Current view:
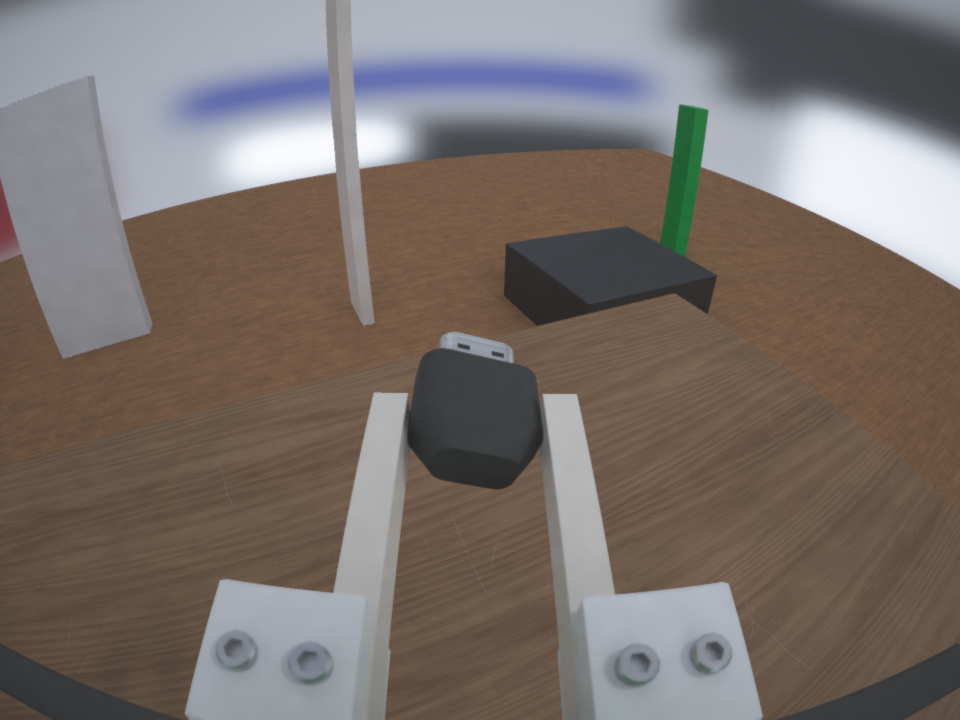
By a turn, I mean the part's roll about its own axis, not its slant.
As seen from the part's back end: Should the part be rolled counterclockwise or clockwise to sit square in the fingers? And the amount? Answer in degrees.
Counterclockwise, 15.7°
